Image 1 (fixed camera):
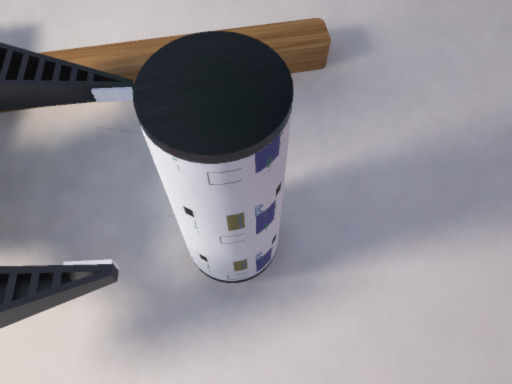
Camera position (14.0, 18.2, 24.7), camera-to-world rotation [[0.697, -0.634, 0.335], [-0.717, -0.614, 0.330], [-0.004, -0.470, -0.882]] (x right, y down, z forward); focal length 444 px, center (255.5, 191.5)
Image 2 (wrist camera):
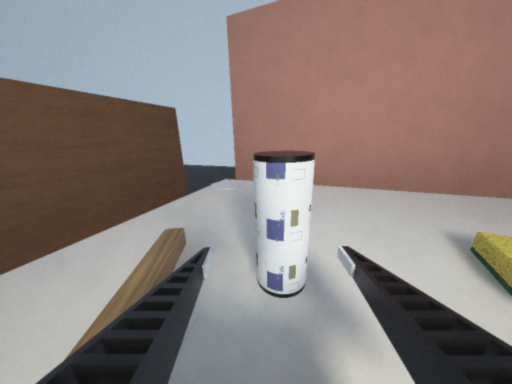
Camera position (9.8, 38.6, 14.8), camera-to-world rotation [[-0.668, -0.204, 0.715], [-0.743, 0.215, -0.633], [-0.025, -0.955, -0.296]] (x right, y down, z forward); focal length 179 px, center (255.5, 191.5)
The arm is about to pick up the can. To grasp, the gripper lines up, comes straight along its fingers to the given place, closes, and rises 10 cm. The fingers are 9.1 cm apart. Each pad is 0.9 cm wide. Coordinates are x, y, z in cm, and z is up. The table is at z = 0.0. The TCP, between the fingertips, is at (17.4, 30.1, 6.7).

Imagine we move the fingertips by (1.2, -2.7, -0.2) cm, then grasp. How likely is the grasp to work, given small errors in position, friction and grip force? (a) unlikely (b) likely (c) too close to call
a
